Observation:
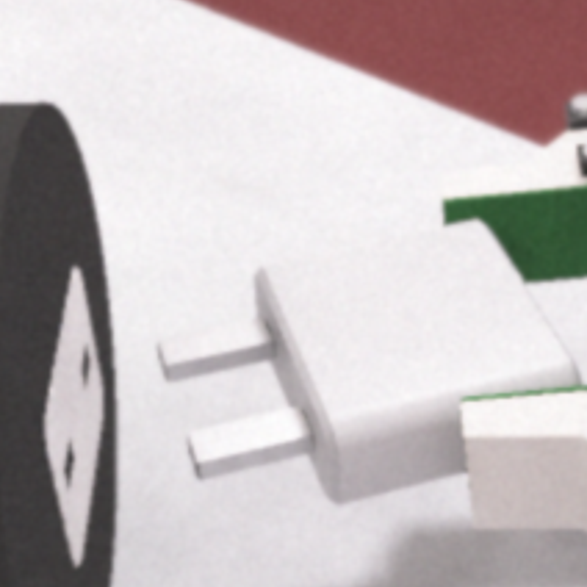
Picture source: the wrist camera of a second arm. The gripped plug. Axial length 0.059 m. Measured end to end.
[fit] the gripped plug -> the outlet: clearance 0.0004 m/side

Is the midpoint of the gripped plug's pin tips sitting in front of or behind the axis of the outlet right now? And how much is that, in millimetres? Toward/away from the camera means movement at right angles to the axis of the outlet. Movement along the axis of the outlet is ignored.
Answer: Hard to tell from this view: somewhere between 11.0 mm in front and 1.0 mm in front. I'd look again from closer, or from another side.

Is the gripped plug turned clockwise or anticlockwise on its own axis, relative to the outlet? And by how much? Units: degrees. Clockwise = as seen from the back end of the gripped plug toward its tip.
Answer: Anticlockwise, 1°

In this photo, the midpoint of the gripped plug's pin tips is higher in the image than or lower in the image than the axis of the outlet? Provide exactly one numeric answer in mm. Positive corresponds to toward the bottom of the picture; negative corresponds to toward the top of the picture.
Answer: -0.1

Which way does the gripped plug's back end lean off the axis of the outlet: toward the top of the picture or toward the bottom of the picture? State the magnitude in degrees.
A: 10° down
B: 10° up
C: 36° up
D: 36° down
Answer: B

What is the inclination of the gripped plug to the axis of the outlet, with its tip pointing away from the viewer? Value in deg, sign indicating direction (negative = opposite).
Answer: -12

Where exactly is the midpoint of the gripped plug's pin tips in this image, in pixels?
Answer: (175, 408)

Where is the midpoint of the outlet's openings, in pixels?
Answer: (77, 413)

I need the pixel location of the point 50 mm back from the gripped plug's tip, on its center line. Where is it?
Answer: (477, 337)

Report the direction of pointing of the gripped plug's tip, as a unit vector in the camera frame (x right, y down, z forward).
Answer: [-0.94, 0.21, -0.27]

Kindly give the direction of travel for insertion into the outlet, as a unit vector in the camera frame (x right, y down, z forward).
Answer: [-1.00, 0.04, -0.06]

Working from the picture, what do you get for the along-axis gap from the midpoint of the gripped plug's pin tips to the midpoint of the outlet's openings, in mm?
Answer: 15.4 mm

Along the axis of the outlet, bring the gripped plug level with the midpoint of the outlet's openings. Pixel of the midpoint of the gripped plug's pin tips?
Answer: (74, 412)

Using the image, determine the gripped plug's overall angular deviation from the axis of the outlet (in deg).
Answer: 16°
